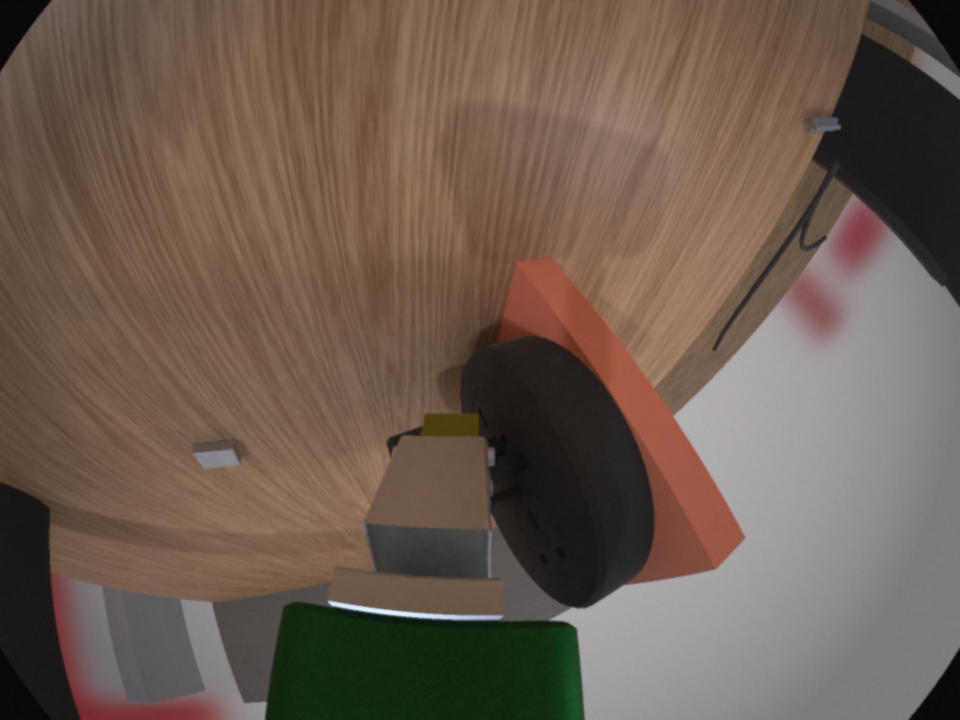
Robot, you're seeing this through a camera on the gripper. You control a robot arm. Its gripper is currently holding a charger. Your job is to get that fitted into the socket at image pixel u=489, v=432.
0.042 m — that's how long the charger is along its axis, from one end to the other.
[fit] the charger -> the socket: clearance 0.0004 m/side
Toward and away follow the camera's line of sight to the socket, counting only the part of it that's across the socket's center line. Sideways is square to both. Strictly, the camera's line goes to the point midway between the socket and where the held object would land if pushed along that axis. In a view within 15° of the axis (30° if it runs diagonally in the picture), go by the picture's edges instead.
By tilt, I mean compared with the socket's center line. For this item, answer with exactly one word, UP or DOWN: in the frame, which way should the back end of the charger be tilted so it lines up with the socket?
UP
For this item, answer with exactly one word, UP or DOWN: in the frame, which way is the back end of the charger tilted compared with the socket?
DOWN
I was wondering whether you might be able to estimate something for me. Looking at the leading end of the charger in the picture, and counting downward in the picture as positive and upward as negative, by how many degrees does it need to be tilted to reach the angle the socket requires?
+3°
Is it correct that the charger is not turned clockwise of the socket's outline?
Yes
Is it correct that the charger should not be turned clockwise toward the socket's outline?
No
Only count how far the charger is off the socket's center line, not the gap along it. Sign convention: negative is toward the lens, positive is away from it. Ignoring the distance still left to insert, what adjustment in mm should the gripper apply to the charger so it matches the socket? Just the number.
14.9
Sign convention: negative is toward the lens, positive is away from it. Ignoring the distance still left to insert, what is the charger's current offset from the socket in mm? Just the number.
-14.9
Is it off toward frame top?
No
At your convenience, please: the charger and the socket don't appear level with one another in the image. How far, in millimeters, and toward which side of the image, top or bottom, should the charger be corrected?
Toward the top, 12.9 mm
